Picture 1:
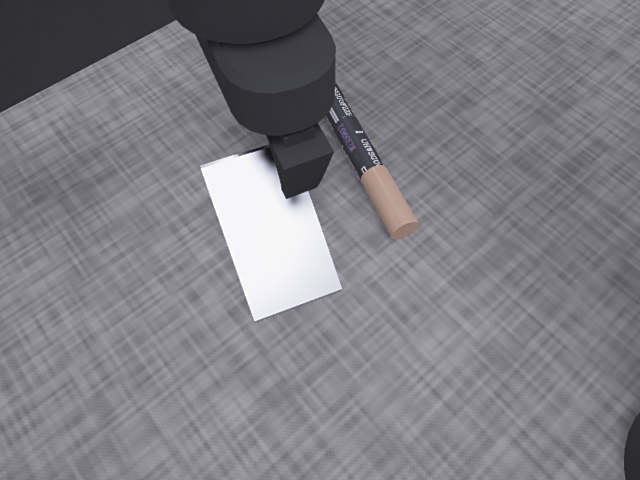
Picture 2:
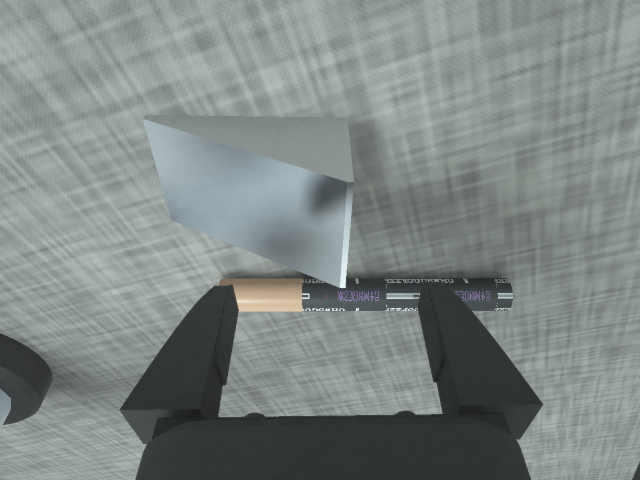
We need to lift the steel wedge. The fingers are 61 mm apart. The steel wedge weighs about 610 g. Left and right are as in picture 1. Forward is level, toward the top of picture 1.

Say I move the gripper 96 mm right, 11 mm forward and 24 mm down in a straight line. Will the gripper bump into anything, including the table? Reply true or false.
false
